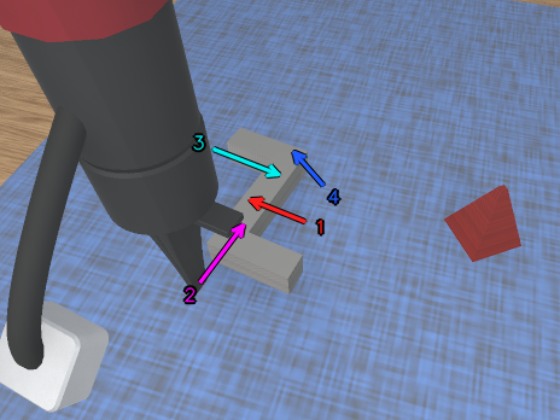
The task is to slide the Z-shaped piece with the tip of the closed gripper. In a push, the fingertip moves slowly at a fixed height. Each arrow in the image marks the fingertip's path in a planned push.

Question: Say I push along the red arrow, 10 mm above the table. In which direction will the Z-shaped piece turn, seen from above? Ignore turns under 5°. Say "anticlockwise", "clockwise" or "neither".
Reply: neither

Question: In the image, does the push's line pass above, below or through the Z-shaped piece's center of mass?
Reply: Through it

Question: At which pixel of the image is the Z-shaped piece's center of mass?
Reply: (262, 202)

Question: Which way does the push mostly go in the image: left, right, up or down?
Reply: left
